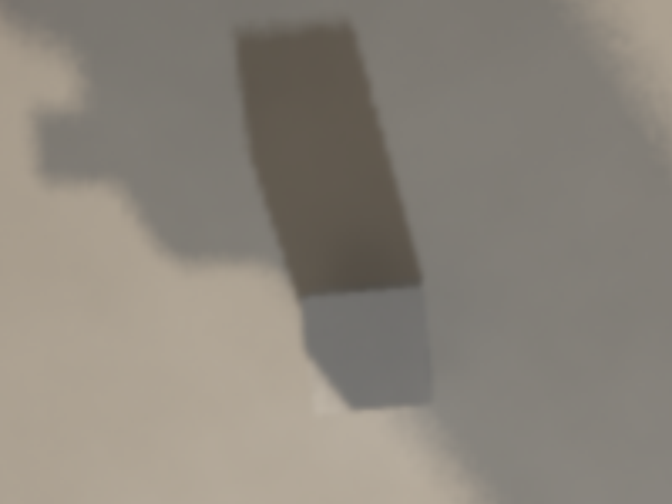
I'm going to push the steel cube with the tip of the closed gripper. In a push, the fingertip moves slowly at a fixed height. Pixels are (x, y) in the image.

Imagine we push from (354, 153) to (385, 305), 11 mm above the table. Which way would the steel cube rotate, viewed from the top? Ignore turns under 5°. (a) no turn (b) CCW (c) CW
c
